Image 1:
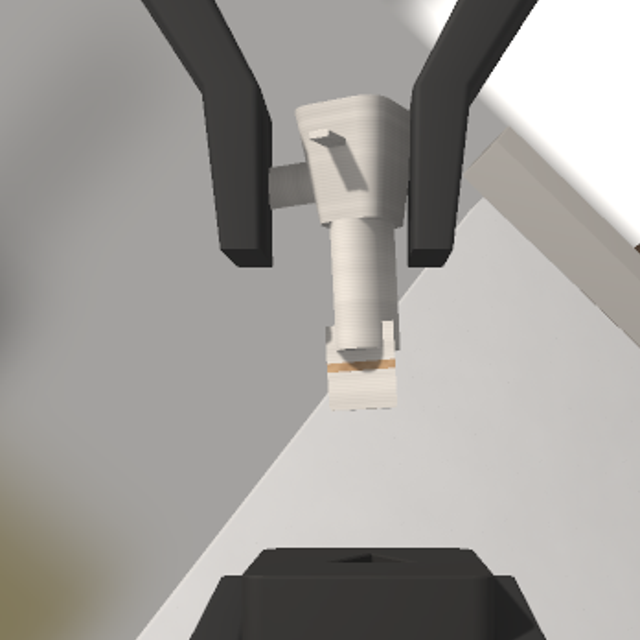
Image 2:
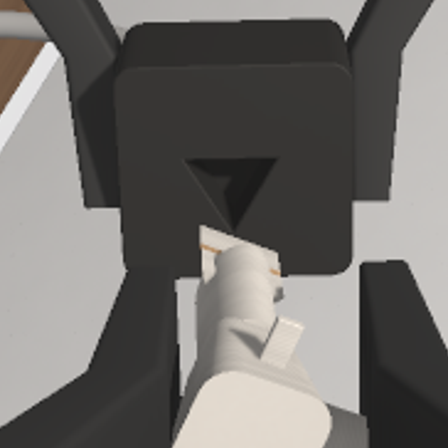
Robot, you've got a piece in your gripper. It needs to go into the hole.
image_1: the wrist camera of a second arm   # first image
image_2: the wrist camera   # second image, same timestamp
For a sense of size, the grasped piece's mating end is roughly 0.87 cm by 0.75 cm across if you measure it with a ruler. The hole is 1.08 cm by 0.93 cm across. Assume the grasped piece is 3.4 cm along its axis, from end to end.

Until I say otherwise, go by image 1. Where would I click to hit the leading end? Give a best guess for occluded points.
(371, 408)

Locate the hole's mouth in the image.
(371, 559)

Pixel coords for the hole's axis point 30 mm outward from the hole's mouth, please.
(371, 305)

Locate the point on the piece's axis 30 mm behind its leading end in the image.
(358, 152)

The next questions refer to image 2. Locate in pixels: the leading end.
(229, 257)

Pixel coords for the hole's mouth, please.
(231, 184)

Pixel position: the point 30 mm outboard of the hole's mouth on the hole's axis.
(227, 315)

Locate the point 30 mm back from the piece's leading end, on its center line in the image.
(243, 421)

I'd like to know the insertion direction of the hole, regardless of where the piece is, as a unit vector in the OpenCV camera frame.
[0.00, -0.36, 0.93]

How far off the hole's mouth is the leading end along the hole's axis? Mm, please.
17.8 mm

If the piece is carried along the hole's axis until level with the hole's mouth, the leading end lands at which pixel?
(231, 185)

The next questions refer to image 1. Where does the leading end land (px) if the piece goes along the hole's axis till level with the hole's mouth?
(371, 559)

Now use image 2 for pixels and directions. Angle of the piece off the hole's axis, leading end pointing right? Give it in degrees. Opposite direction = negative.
-3

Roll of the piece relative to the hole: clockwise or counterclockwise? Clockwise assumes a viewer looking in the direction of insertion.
Clockwise

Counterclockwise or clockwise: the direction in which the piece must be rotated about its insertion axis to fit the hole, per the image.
counterclockwise

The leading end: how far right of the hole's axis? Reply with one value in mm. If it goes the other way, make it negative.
0.0
